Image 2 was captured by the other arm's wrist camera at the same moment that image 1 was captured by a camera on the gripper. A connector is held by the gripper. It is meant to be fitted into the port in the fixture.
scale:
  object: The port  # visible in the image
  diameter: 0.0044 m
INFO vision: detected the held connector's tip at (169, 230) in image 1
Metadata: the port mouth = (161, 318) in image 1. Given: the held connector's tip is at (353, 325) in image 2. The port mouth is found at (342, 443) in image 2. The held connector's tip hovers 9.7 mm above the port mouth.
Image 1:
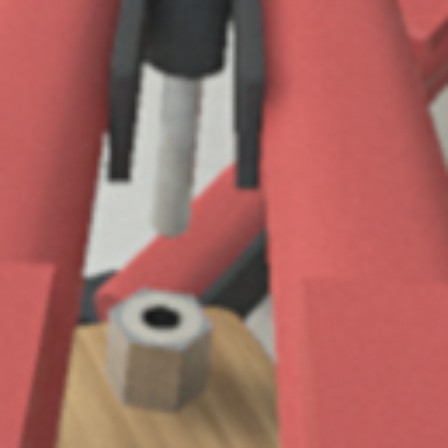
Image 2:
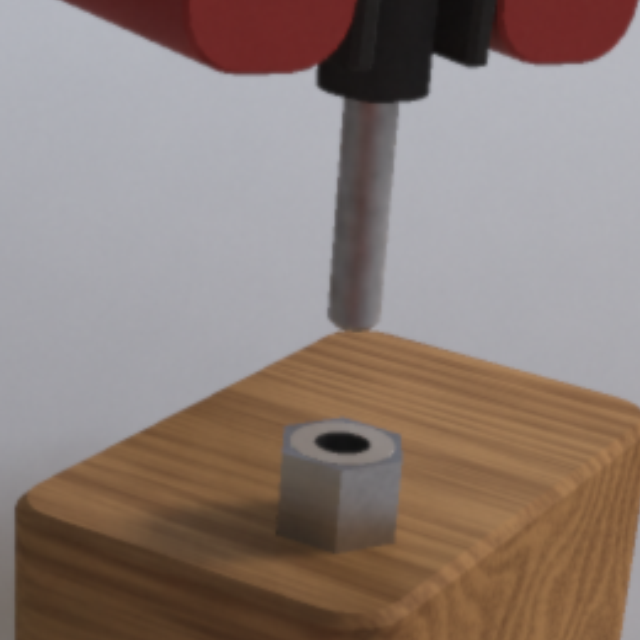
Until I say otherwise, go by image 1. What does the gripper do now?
It's lined up and straight, so push it straight in.
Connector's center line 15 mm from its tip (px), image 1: (182, 89)
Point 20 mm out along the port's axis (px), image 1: (179, 134)
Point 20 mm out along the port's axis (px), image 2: (362, 191)
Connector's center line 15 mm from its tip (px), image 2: (369, 129)
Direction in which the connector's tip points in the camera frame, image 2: [-0.09, 0.89, 0.45]
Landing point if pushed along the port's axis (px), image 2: (343, 443)
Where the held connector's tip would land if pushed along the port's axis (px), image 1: (160, 318)
